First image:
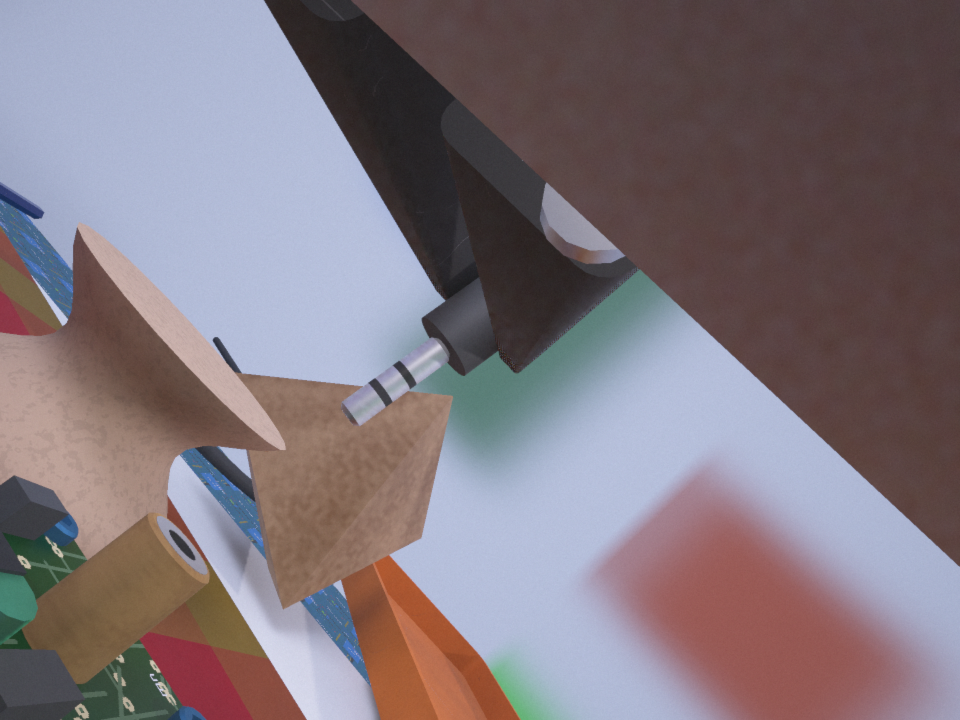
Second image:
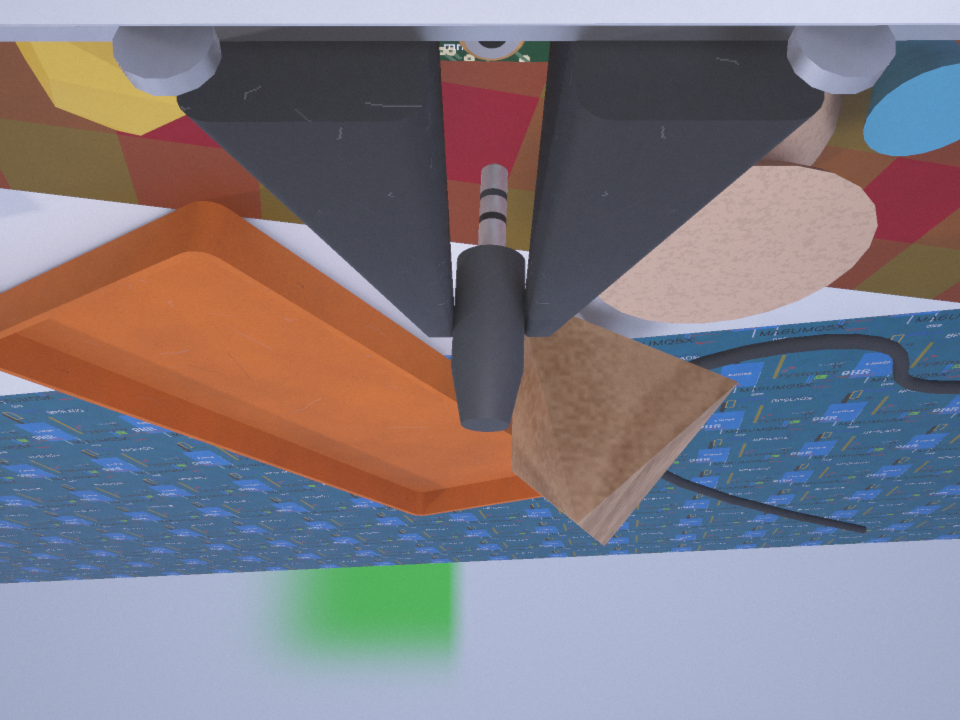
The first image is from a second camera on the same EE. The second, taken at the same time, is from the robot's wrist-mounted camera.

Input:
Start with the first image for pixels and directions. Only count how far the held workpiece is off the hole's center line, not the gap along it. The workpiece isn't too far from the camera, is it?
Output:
Yes, it is.
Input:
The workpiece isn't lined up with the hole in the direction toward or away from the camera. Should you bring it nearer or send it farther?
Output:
Nearer
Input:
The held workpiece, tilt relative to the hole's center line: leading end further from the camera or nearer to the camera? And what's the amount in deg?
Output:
Further, 1.0 degrees
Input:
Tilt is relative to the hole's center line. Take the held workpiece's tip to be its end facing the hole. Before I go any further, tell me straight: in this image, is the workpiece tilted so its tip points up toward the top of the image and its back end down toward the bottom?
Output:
Yes
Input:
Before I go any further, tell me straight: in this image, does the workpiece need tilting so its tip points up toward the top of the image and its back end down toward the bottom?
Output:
No
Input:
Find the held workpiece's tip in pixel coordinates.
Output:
(346, 416)
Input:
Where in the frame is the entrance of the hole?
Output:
(182, 545)
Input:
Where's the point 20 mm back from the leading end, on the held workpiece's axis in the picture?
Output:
(482, 318)
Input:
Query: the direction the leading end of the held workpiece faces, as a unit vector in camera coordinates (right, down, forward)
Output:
[-0.78, 0.58, -0.23]
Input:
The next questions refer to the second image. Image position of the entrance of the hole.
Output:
(492, 37)
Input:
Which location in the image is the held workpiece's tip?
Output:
(494, 169)
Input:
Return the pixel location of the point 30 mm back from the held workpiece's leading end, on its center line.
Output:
(486, 382)
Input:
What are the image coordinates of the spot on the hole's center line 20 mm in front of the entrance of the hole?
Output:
(494, 153)
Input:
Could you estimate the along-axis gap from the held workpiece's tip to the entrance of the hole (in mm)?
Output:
22.0 mm
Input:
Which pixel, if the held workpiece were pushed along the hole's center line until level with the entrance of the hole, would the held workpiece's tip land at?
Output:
(492, 40)
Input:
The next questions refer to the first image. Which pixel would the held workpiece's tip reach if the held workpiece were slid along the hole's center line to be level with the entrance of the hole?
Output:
(184, 545)
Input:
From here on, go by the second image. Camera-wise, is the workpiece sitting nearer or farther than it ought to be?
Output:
farther
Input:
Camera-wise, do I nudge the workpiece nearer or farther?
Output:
nearer
